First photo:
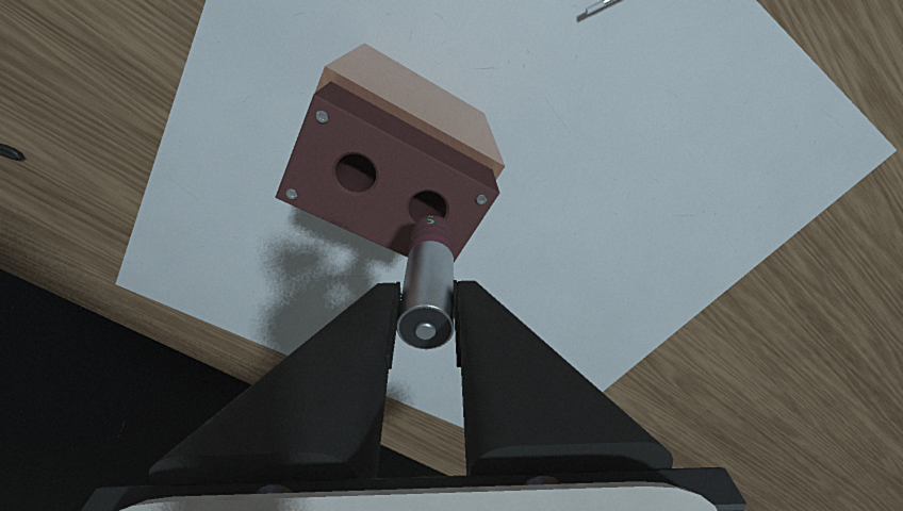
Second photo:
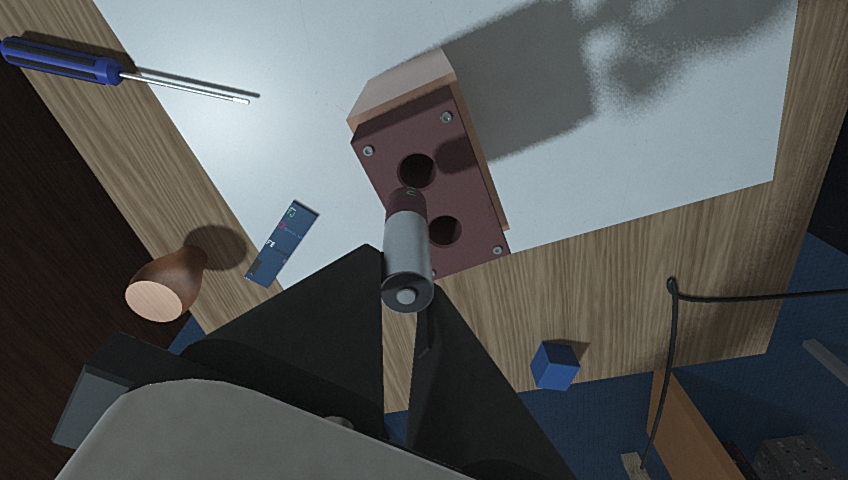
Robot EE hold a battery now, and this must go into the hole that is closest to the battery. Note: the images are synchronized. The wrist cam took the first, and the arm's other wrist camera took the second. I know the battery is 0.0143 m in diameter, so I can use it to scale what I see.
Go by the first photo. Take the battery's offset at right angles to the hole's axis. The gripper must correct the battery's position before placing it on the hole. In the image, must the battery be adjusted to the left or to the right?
To the left
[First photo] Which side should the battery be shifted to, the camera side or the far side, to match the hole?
The far side, 4 mm.
